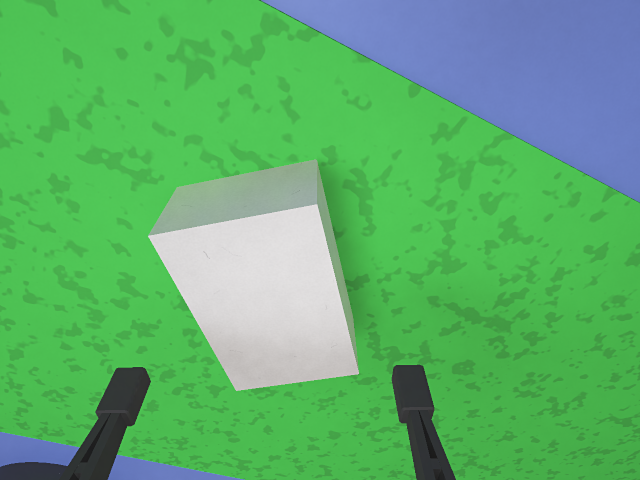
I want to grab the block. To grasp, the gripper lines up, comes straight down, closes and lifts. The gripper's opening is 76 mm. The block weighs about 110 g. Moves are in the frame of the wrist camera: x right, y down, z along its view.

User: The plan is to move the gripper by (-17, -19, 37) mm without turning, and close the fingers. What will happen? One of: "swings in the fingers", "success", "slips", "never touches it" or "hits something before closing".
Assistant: hits something before closing
